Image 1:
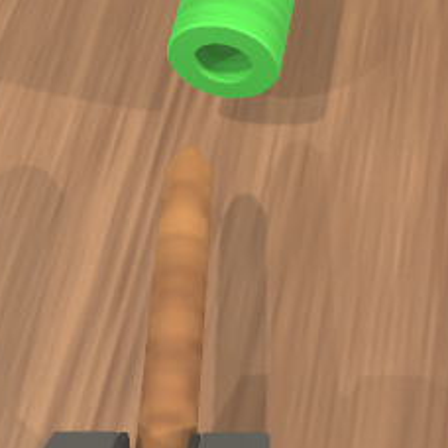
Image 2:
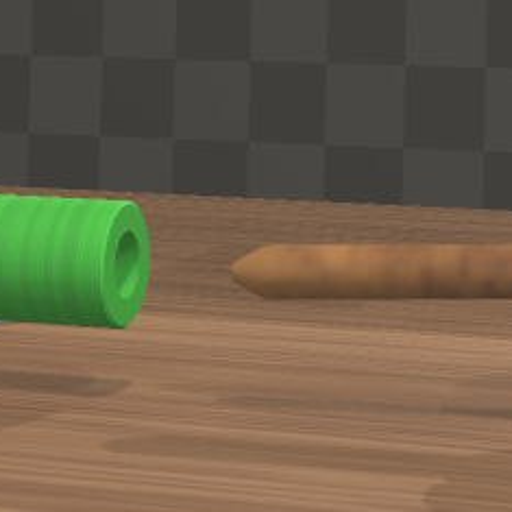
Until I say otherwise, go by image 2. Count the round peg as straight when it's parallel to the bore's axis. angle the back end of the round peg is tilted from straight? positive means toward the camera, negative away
-8°
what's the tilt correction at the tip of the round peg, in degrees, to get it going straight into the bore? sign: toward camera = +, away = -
-8°
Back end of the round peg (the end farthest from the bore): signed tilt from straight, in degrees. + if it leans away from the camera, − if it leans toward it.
8°
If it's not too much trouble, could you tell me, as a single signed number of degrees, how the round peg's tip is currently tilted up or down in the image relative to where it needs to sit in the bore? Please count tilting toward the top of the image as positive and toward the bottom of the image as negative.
-3°
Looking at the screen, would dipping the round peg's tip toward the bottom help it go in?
No
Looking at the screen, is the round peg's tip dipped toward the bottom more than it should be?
Yes
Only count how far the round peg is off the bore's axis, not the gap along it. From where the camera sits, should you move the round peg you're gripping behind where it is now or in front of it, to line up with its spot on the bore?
Behind
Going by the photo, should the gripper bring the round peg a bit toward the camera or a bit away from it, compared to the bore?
A bit away from the camera, 1.6 mm.
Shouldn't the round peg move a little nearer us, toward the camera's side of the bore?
No
